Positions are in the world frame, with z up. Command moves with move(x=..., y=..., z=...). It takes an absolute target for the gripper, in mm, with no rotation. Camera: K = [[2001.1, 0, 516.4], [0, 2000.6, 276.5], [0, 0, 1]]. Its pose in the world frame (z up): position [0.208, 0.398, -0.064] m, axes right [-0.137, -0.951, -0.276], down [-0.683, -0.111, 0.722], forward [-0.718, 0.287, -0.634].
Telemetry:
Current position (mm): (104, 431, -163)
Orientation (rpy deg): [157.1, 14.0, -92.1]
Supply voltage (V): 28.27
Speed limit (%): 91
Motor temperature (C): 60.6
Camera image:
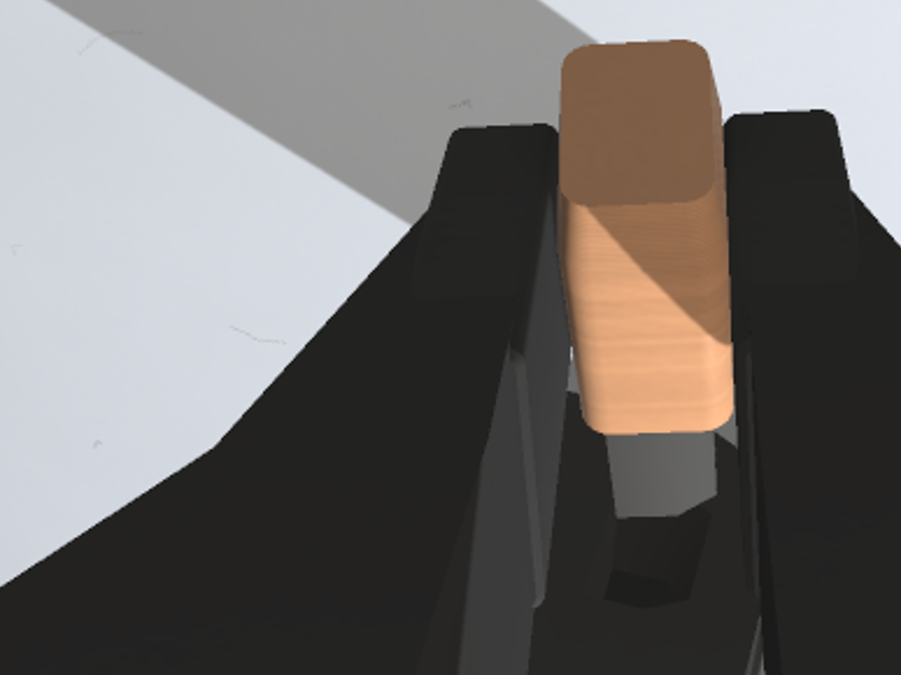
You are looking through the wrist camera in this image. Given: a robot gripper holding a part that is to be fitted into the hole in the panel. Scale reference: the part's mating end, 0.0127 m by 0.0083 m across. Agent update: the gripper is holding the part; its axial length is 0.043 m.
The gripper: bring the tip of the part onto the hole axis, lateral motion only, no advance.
move(x=104, y=431, z=-161)
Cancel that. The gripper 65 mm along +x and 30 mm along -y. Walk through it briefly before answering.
Now at (104, 431, -163)
Move by (65, -30, 0)
x: 104 + 65 = 169
y: 431 - 30 = 401
z: -163 + 0 = -163
So: move(x=169, y=401, z=-163)
